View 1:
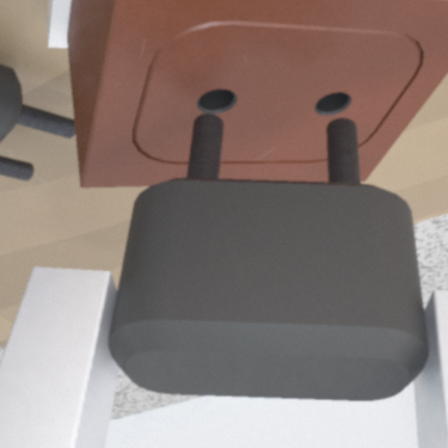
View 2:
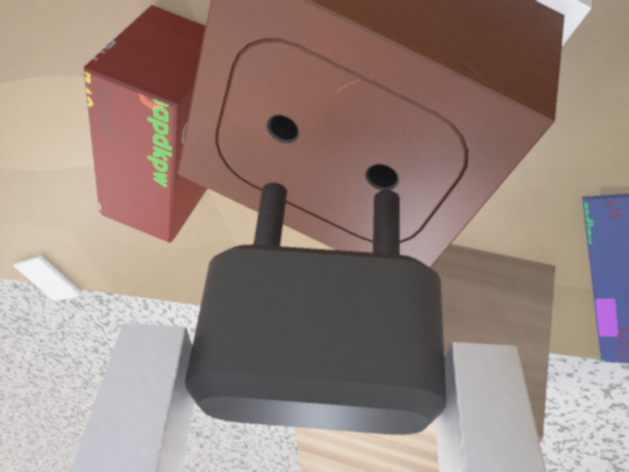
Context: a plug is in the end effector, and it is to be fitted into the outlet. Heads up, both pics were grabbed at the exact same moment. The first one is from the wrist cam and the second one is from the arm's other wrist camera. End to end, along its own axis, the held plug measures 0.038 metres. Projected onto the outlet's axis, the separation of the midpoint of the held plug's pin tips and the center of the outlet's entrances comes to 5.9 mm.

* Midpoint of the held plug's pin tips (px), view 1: (275, 123)
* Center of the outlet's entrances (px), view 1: (276, 103)
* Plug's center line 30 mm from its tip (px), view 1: (269, 310)
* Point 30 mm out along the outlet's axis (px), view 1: (326, 285)
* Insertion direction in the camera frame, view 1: [-0.21, -0.83, 0.51]
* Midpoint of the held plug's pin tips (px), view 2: (330, 192)
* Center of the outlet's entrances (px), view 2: (332, 153)
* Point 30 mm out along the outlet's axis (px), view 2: (269, 284)
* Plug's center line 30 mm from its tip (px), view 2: (317, 359)
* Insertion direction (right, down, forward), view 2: [0.31, -0.70, 0.64]
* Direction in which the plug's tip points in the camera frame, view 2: [0.08, -0.83, 0.55]
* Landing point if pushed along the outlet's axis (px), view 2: (340, 170)
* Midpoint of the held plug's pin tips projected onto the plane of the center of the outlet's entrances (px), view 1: (266, 91)
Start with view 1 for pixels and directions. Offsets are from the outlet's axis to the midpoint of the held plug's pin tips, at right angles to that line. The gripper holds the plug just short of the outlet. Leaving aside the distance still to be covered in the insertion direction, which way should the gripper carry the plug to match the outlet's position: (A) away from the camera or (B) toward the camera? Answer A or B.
A
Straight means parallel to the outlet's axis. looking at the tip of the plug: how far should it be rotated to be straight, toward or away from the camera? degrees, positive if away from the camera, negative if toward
-11°
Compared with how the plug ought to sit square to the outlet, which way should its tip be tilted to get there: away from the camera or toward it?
Toward it
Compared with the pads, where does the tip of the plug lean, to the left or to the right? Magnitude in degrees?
Left, 1°
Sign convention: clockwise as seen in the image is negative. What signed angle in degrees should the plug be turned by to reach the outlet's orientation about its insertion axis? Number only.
-16
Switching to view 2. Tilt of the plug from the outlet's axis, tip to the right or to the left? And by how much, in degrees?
Left, 16°
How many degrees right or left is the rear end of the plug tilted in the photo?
16° right.
